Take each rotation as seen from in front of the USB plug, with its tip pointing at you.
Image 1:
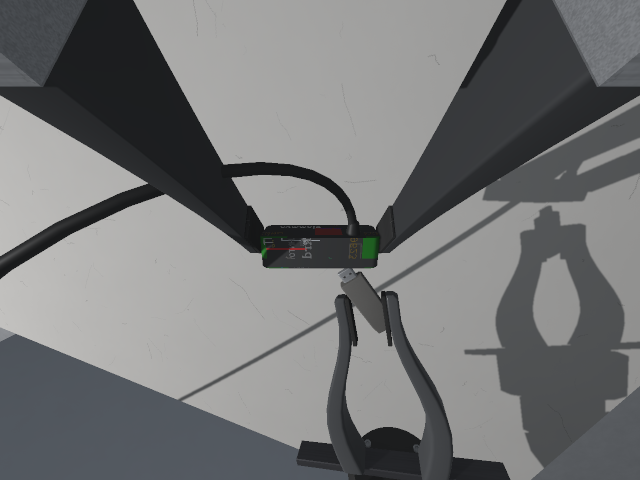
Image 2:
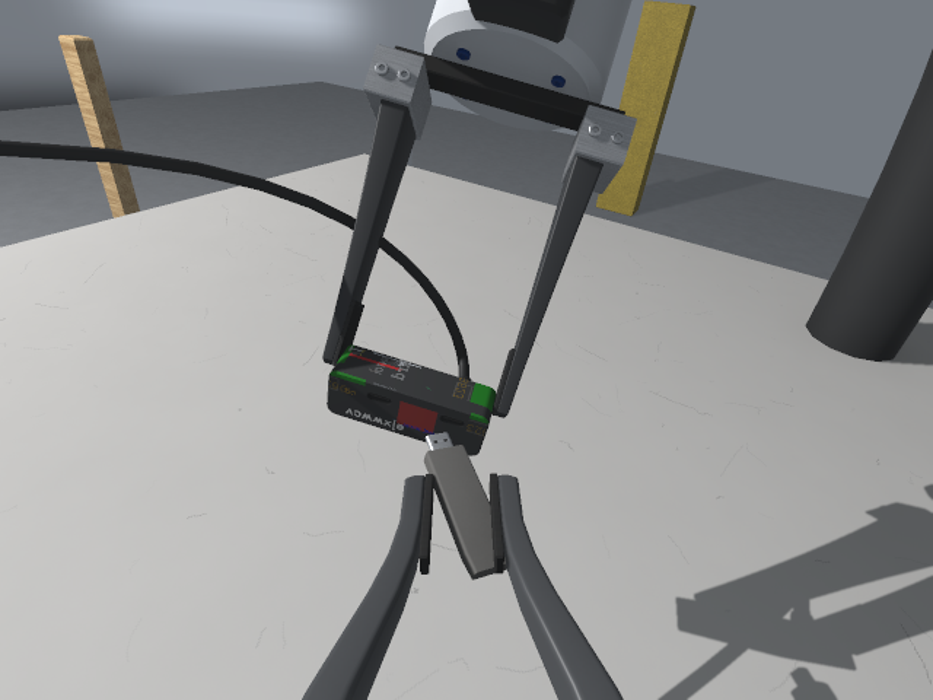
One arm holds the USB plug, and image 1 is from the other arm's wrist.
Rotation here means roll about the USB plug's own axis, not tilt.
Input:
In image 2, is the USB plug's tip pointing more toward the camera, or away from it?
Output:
away
